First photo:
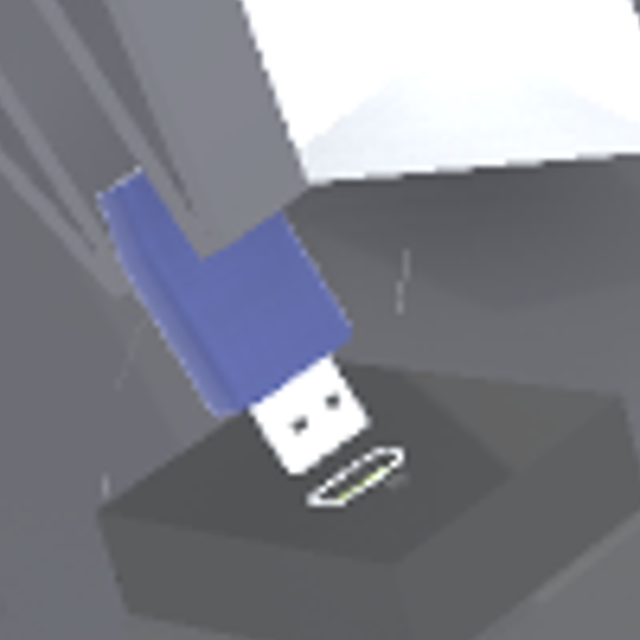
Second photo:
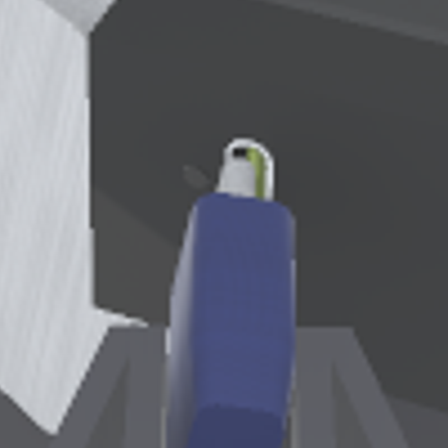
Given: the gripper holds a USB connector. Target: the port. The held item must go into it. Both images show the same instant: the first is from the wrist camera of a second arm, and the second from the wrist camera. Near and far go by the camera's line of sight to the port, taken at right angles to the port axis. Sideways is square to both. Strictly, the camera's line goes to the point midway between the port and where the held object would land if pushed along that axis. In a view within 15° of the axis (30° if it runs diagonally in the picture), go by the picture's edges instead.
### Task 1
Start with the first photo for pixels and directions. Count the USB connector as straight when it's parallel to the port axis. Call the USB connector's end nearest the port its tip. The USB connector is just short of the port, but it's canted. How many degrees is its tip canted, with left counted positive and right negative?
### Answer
-15°
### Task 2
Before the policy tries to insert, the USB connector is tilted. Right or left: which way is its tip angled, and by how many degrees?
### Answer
Right, 15 degrees
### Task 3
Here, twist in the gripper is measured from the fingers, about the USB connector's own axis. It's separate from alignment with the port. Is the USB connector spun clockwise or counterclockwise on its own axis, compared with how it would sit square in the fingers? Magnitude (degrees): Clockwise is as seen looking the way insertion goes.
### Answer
11° clockwise
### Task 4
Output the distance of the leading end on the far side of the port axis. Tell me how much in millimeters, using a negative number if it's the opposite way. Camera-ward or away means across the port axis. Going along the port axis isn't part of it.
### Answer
-1.3
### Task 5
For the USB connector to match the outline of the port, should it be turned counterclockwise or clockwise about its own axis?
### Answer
counterclockwise
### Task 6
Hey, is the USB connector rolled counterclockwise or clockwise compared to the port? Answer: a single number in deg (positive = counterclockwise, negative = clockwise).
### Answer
-10
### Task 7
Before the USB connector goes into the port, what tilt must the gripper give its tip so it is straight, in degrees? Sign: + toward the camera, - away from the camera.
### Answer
-15°
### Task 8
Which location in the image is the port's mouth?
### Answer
(357, 478)
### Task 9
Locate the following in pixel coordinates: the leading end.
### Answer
(330, 449)
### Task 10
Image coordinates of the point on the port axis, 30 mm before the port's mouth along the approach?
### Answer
(258, 145)
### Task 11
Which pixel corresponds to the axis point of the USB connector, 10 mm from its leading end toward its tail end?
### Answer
(266, 345)
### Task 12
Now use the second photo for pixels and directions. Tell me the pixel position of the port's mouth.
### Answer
(248, 188)
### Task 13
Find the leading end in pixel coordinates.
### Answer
(231, 198)
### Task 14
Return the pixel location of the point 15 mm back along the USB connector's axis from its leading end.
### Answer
(230, 331)
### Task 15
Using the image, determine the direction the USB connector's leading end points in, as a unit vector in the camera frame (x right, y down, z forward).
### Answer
[0.03, -0.48, 0.88]
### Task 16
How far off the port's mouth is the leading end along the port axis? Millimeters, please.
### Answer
3.7 mm
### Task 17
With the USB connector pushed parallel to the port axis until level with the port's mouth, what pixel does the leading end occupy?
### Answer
(247, 169)
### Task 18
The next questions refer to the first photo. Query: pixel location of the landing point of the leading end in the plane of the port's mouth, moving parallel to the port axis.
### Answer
(342, 489)
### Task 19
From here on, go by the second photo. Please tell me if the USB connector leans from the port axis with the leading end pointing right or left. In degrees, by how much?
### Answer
18° left
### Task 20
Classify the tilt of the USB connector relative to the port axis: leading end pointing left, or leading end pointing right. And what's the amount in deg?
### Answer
18° left
